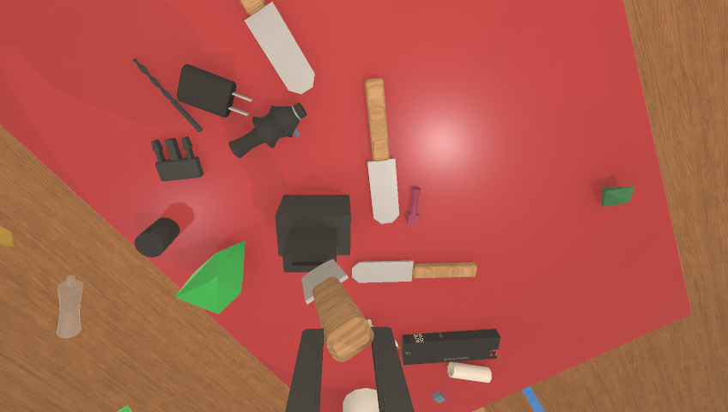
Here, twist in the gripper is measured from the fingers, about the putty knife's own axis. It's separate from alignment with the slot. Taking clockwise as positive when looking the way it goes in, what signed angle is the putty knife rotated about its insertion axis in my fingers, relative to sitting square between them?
-30.2°
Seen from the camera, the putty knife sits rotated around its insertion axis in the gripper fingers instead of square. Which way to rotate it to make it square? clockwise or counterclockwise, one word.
clockwise
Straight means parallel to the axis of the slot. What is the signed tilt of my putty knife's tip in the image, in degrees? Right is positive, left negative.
-5.2°
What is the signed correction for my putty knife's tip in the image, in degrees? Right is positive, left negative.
5.2°
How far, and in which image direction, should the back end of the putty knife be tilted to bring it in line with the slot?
5.2° to the left
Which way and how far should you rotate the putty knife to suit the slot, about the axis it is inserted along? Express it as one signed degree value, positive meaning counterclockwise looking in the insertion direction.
-28.4°
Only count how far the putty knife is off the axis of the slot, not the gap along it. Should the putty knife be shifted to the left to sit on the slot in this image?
Yes
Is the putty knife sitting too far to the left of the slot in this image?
No
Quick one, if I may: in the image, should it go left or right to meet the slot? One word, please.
left
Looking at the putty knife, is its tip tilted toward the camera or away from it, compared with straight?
away
